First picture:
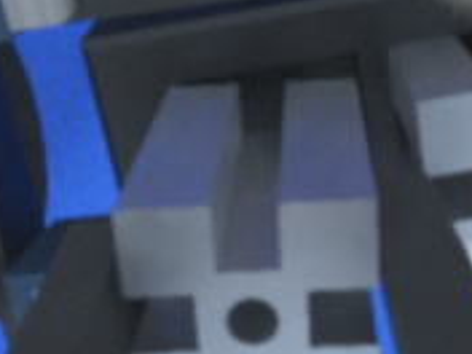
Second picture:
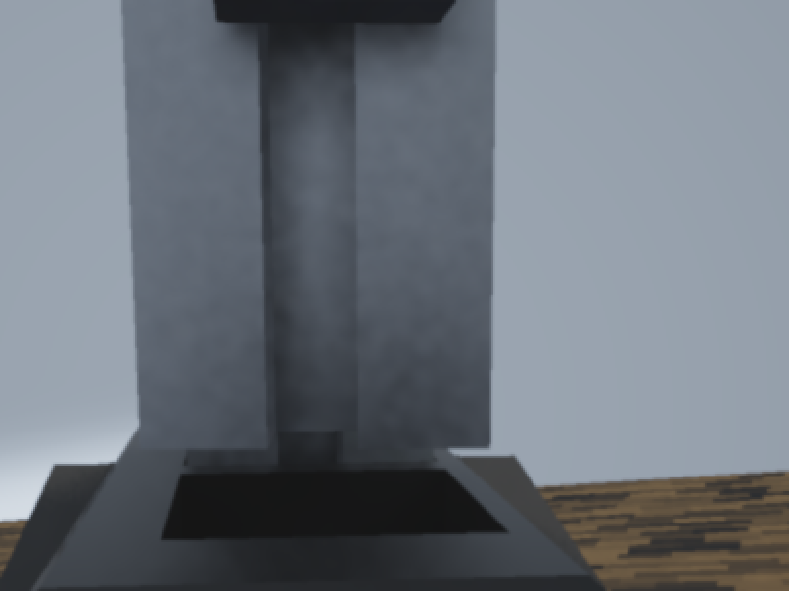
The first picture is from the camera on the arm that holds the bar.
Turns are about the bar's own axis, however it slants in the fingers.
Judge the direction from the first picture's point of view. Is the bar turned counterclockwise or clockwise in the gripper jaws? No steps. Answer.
clockwise
